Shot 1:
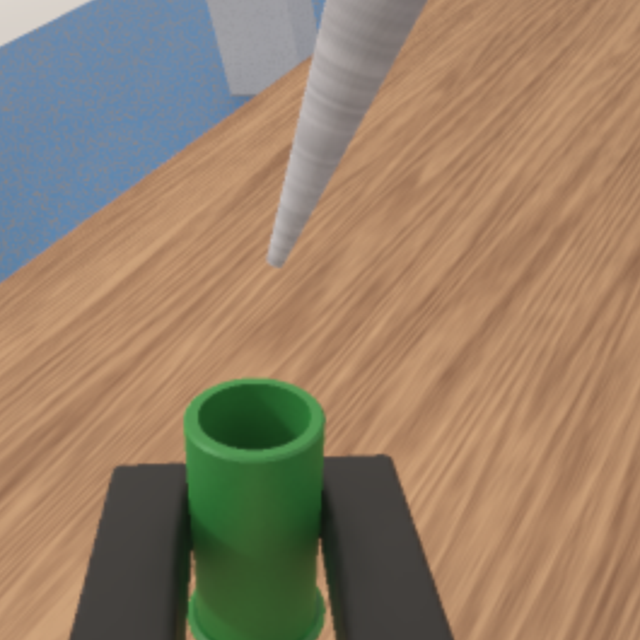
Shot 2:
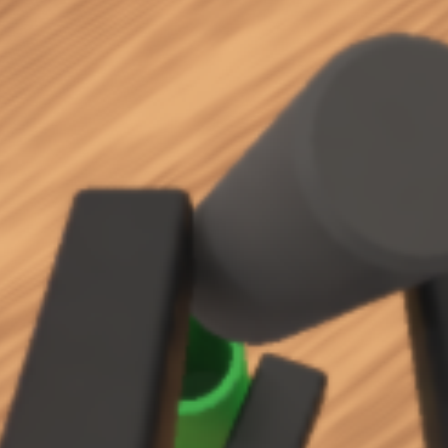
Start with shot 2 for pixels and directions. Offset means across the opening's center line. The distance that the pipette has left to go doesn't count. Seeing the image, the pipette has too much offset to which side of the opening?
The right
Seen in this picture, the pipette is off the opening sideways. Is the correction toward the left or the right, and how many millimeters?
Toward the left, 3 mm
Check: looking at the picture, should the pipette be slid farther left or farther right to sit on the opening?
Farther left
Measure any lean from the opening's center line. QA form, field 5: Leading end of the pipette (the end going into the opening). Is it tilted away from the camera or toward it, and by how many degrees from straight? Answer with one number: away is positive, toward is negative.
14.9°
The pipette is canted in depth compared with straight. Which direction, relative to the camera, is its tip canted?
Away from the camera
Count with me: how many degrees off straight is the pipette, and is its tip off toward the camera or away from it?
14.9 degrees, away from the camera.
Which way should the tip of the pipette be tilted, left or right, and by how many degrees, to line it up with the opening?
Right, 11.5 degrees
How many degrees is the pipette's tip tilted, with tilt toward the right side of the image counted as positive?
-11.5°
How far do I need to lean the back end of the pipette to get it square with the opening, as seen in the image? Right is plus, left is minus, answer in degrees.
-11.5°
